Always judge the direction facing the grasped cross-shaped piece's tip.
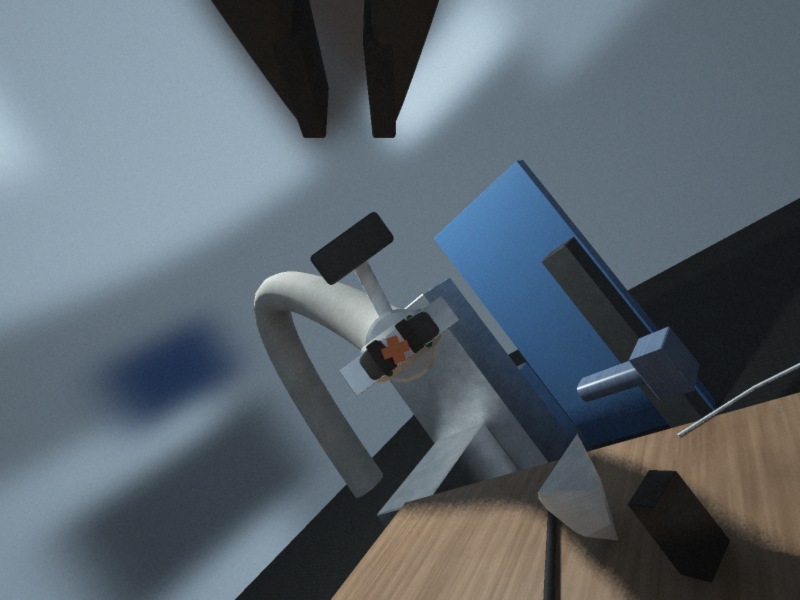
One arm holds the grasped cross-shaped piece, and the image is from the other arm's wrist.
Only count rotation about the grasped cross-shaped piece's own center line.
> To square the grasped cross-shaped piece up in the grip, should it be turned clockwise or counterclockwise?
Counterclockwise
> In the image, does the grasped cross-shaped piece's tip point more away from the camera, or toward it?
Toward
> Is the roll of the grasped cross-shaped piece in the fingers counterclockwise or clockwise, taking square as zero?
Clockwise
